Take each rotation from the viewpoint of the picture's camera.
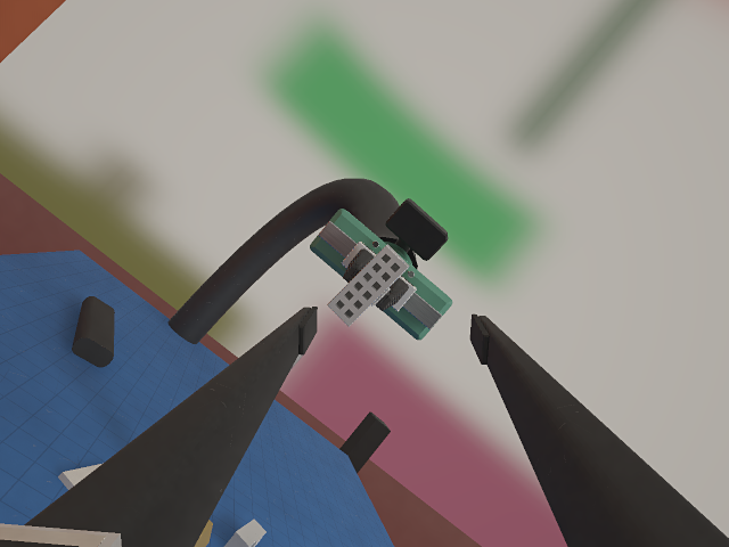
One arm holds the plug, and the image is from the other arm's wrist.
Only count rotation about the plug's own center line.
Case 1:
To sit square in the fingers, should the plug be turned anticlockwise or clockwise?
anticlockwise
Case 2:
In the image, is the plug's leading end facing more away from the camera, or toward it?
toward
